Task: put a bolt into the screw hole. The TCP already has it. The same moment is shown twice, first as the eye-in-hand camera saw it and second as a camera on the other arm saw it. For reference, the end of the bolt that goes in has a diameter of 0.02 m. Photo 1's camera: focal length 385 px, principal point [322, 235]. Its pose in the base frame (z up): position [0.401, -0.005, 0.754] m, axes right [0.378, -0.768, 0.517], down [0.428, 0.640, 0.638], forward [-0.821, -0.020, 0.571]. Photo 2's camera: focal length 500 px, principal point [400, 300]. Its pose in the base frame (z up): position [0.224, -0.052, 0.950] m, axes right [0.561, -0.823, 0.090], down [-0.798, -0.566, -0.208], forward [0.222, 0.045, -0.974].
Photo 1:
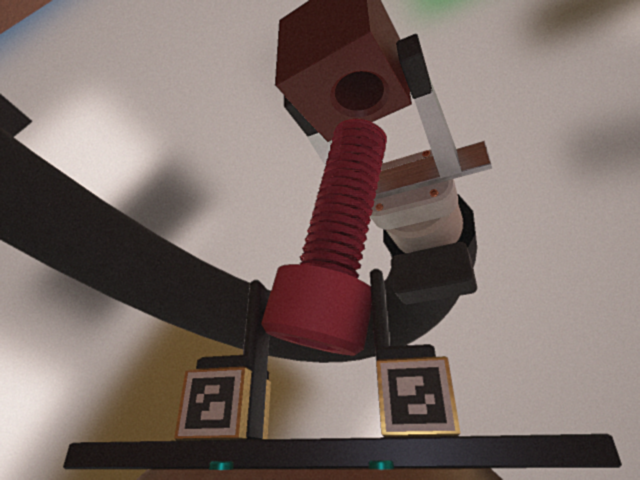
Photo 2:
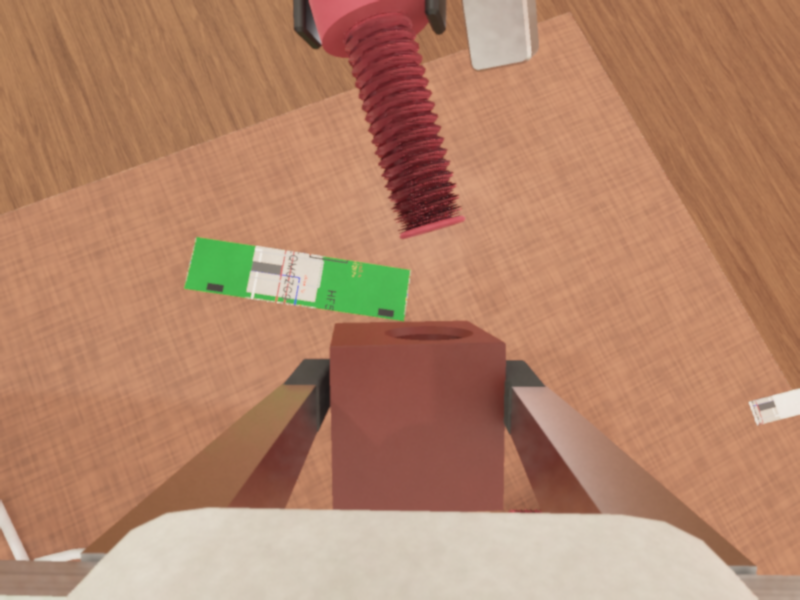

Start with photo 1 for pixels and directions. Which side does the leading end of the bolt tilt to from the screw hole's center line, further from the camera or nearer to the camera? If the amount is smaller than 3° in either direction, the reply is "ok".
nearer

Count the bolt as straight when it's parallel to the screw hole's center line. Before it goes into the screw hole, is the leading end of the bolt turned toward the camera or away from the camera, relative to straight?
toward

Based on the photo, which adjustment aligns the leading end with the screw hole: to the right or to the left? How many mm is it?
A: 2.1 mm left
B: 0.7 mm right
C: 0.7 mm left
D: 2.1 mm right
B

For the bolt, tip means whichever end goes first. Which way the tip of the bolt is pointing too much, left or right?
It points too much to the right.

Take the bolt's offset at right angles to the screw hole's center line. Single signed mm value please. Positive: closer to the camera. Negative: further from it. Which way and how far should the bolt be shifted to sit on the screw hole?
-6.9

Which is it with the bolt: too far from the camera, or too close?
Too close to the camera, 6.9 mm.
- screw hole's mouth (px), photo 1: [359, 95]
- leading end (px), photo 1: [361, 135]
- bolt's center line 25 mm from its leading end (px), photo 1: [346, 195]
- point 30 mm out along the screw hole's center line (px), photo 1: [364, 152]
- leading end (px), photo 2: [433, 230]
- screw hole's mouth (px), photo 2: [428, 332]
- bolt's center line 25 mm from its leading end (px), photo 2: [408, 143]
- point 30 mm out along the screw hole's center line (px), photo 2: [428, 221]
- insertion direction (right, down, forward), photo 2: [0.00, 1.00, 0.09]
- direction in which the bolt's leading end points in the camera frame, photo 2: [0.28, 0.96, 0.09]
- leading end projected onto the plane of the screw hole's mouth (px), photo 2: [432, 328]
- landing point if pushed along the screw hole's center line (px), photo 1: [356, 82]
